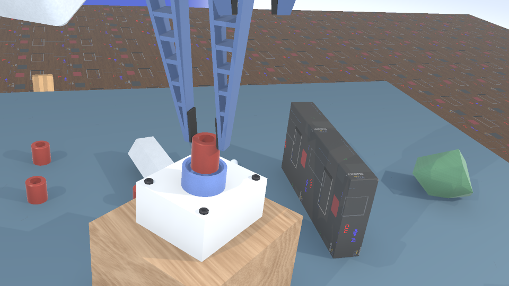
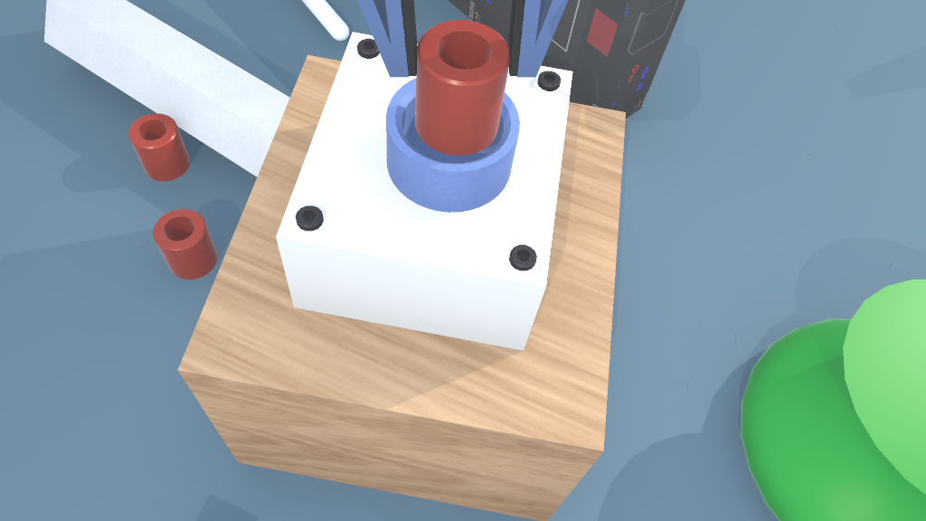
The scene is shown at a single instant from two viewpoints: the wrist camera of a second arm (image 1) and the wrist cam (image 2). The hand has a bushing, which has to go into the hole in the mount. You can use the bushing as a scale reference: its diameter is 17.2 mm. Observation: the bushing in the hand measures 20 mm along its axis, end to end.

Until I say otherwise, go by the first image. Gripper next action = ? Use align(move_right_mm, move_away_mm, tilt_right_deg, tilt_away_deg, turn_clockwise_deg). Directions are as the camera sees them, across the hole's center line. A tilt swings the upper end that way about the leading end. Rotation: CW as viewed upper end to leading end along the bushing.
align(0.0, 1.4, 0, 0, 0)
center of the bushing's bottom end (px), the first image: (204, 166)
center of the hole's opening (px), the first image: (204, 165)
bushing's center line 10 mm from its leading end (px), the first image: (205, 152)
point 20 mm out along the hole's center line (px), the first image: (206, 136)
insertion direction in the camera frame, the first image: [-0.11, 0.88, 0.46]
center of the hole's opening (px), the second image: (453, 119)
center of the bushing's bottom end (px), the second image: (456, 123)
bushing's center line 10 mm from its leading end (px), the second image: (460, 87)
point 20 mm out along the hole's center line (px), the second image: (460, 43)
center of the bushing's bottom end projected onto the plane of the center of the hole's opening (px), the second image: (456, 123)
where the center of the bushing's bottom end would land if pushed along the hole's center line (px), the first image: (204, 166)
